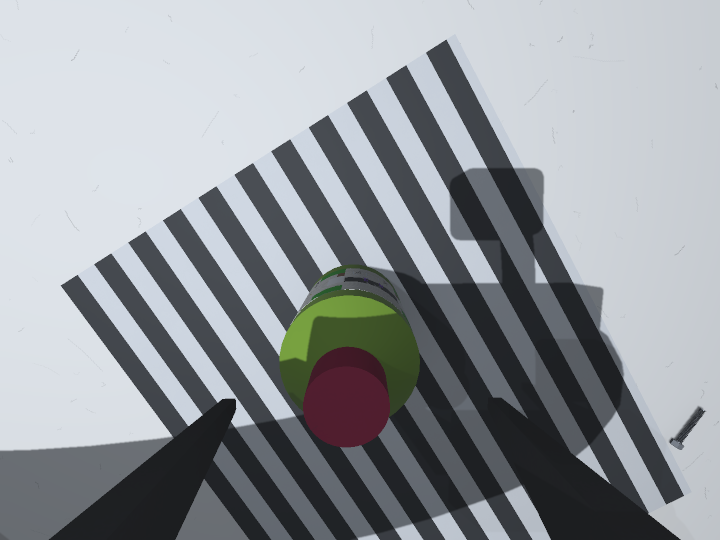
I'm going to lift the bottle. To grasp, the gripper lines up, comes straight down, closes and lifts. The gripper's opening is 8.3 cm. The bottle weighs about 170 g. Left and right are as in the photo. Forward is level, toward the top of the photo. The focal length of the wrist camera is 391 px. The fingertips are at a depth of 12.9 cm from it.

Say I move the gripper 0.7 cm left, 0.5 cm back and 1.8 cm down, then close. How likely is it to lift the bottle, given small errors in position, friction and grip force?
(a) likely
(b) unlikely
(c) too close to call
a
